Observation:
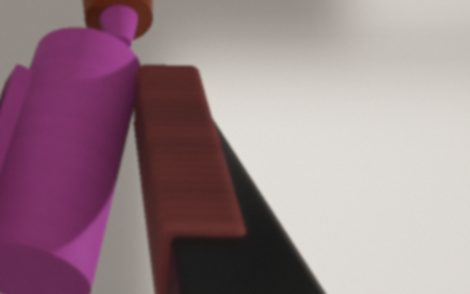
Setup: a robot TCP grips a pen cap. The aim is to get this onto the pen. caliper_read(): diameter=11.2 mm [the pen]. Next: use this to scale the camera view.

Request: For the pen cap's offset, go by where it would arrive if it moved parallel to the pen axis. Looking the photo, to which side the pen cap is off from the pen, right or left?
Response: Left
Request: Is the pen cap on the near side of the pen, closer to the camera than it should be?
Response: No
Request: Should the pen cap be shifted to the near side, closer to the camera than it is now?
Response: Yes
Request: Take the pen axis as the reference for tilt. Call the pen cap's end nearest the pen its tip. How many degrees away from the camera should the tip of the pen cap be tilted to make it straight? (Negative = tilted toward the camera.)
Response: 3°
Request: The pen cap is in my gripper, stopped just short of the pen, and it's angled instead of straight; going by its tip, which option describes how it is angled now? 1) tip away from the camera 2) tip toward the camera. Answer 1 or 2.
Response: 2
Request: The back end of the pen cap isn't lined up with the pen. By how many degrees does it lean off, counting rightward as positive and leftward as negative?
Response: -13°
